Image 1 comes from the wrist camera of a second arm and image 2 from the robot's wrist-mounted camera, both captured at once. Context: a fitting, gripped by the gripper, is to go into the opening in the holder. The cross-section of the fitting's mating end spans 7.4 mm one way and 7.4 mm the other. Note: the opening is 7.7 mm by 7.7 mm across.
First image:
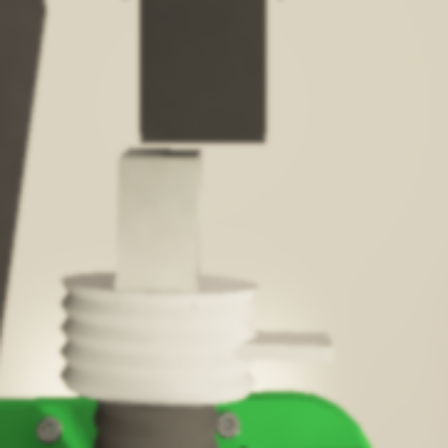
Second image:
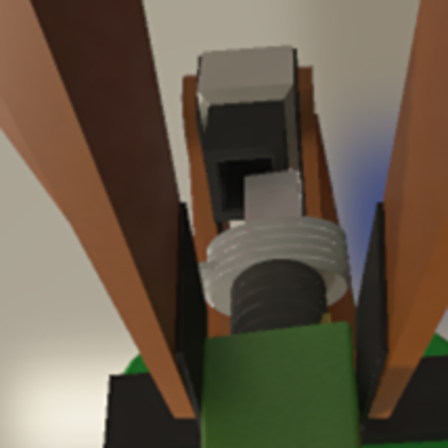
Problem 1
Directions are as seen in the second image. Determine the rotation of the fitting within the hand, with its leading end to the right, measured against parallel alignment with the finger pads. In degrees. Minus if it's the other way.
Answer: -1
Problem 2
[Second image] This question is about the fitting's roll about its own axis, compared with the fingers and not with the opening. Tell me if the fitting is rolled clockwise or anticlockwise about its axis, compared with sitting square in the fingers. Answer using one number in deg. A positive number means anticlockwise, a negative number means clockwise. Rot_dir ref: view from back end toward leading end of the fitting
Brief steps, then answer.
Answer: Across its leading end, its midline runs from [249, 198] to [300, 192]
Square in the fingers, that would run from [249, 195] to [300, 195]
So it's rolled about 7° anticlockwise
Answer: 7
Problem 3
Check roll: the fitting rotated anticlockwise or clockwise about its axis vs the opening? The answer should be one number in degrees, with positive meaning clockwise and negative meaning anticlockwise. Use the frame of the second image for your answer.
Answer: -3
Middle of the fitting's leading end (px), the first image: [162, 152]
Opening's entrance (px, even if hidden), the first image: [202, 137]
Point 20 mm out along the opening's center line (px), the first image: [202, 341]
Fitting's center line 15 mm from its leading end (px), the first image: [158, 307]
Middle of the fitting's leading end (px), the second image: [274, 195]
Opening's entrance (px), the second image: [247, 185]
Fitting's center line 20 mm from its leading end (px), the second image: [277, 278]
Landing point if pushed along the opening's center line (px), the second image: [274, 190]
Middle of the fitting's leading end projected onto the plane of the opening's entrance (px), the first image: [162, 138]
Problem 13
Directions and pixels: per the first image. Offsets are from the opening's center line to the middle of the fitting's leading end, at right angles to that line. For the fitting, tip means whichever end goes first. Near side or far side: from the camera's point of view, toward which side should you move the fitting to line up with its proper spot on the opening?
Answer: Far side
